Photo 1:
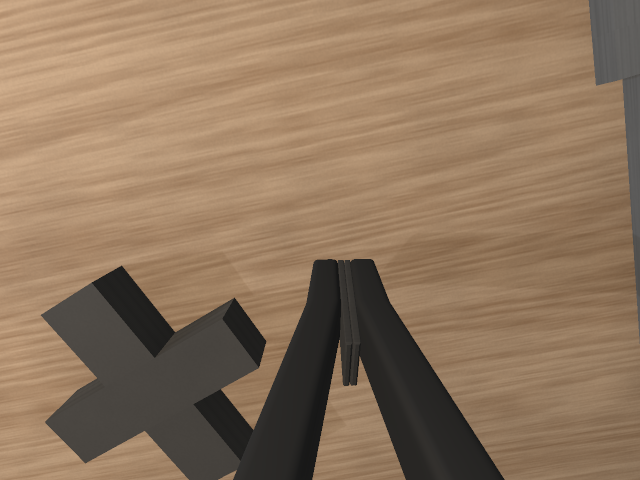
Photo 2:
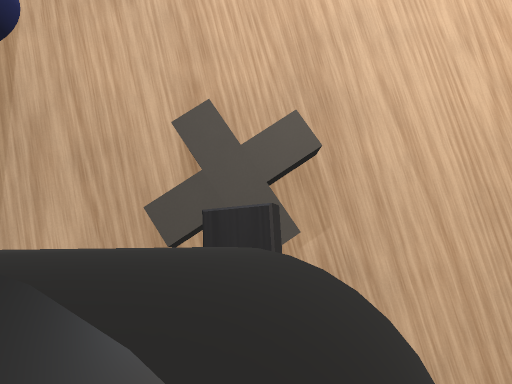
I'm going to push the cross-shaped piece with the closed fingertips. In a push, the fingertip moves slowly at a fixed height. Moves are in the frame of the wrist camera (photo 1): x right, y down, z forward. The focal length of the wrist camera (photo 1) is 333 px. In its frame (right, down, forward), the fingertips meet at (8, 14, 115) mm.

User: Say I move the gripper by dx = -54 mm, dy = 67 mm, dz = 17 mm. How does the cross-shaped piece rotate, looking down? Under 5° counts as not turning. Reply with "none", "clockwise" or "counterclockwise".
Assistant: clockwise

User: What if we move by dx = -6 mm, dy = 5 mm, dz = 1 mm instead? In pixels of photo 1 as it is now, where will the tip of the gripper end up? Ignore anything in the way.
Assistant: (326, 295)

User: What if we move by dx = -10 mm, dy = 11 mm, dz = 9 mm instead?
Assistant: (315, 306)

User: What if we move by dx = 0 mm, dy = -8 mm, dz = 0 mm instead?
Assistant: (343, 256)

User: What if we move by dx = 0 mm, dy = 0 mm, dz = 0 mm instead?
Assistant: (344, 280)

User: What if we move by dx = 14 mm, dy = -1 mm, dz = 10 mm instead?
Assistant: (378, 275)
